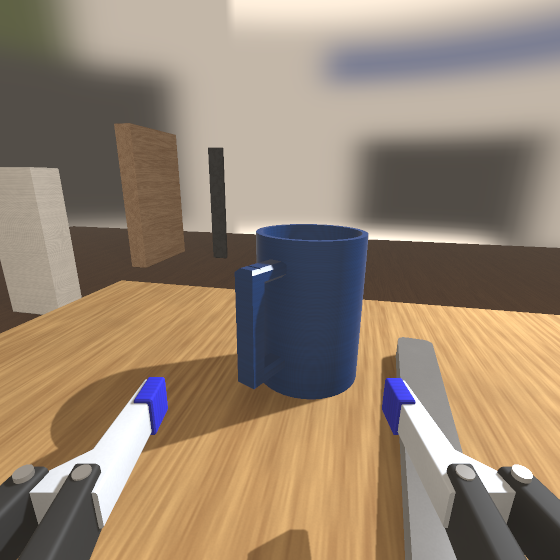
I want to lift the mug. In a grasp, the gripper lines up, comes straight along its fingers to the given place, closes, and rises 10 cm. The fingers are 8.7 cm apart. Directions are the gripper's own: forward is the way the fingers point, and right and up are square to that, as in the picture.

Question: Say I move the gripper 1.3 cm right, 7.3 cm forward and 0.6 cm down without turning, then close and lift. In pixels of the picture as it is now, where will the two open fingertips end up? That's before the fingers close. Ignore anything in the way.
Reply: [226, 327] and [366, 328]

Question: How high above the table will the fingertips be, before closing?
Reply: 4.1 cm

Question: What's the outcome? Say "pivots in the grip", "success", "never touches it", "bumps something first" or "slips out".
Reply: success

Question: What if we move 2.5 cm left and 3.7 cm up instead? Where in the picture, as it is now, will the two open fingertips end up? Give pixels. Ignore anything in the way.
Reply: [87, 306] and [324, 307]

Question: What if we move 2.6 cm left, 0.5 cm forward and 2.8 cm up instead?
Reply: [98, 323] and [321, 324]
